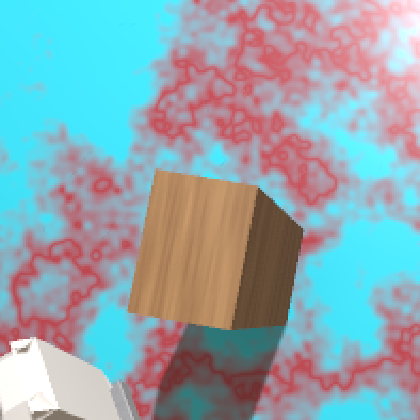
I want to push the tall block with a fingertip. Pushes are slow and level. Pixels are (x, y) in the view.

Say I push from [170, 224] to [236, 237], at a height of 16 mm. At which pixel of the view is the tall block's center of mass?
[233, 262]

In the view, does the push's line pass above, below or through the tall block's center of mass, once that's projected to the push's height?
Above it

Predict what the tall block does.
It slides, and turns clockwise by about 20° (seen from above).
